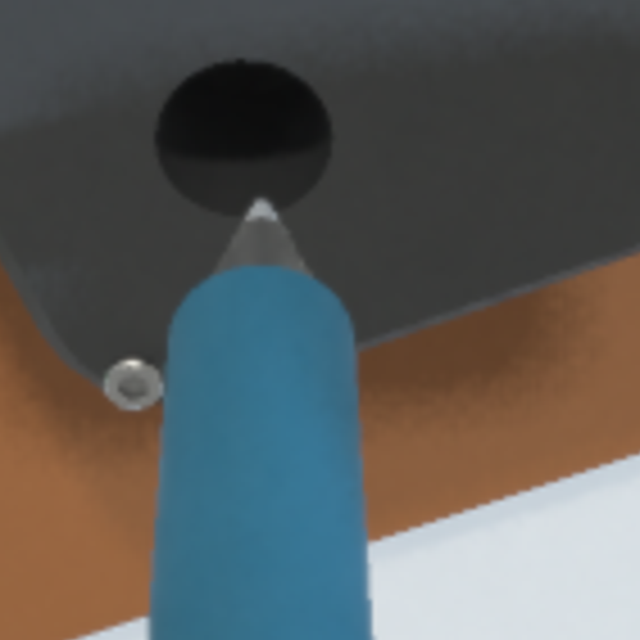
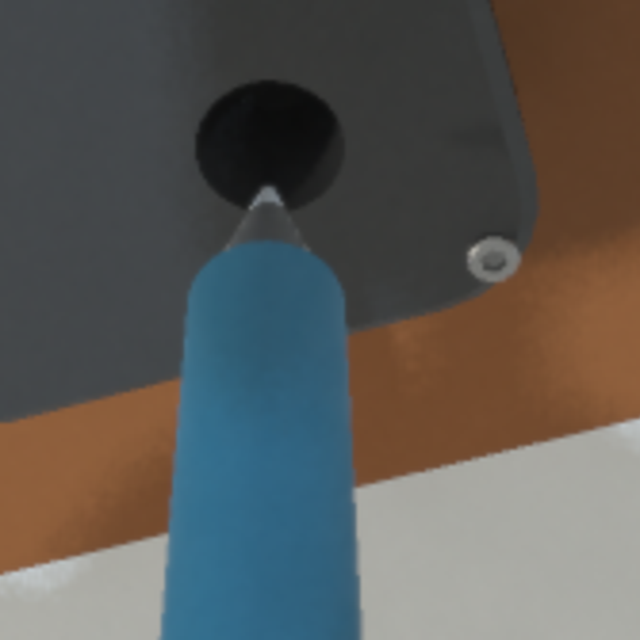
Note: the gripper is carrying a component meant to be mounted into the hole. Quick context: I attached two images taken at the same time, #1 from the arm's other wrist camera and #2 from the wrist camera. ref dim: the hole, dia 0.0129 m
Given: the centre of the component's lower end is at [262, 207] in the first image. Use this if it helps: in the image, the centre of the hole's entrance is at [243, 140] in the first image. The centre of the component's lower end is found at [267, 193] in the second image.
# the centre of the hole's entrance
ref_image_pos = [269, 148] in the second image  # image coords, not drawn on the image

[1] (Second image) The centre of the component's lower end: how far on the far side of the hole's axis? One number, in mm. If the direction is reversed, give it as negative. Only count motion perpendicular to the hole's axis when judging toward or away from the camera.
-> -1.3

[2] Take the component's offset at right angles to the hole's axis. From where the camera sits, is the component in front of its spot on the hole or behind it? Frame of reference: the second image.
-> in front
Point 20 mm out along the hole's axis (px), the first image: [241, 278]
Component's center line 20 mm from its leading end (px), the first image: [261, 364]
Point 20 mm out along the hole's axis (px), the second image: [268, 265]
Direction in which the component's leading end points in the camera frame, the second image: [0.01, -0.51, 0.86]
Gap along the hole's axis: 10.7 mm
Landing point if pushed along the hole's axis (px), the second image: [268, 134]
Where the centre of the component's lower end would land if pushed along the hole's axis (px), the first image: [262, 137]

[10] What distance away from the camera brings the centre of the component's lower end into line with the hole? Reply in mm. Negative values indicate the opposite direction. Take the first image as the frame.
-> 0.2
